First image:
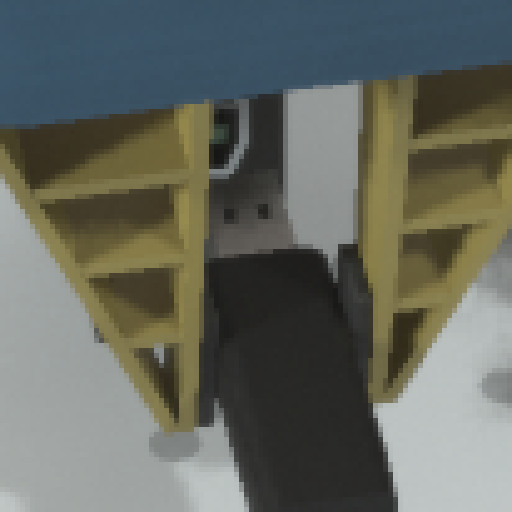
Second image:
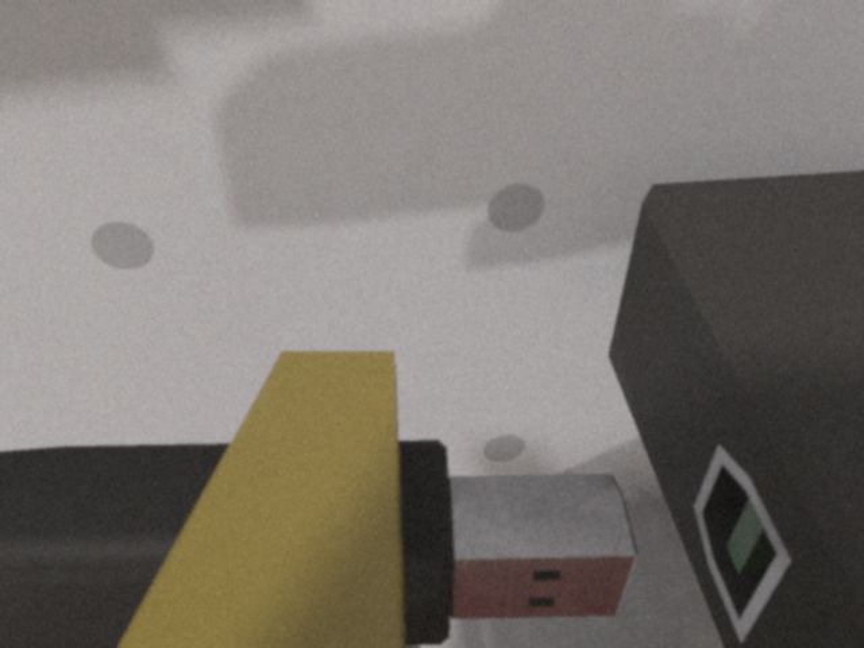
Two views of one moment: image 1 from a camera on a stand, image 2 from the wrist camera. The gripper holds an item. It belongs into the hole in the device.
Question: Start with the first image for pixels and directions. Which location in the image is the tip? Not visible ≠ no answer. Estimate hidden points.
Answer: (234, 198)

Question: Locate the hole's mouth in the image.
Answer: (197, 142)

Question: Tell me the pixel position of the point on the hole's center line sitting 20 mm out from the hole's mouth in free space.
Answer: (238, 270)

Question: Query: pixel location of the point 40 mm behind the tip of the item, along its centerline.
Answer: (321, 497)

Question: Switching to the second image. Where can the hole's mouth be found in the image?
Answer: (733, 536)

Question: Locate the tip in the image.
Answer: (617, 539)

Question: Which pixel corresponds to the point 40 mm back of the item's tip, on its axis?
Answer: (46, 550)

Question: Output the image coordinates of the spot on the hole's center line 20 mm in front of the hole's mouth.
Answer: (438, 567)

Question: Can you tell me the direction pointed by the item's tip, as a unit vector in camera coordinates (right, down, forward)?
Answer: [1.00, -0.01, 0.02]

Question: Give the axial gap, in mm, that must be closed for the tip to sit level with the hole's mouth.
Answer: 7 mm

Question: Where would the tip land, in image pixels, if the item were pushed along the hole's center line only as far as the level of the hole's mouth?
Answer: (713, 529)

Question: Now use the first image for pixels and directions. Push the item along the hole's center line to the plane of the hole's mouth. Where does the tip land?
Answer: (220, 154)

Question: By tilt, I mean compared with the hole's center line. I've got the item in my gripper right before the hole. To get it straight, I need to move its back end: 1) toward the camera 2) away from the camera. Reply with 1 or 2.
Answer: 1

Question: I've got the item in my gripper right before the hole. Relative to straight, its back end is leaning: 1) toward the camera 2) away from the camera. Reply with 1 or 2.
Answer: 2

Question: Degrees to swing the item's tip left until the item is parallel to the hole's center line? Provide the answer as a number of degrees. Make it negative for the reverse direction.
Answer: +1

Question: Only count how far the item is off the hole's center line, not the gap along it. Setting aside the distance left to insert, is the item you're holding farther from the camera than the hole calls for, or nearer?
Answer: Farther
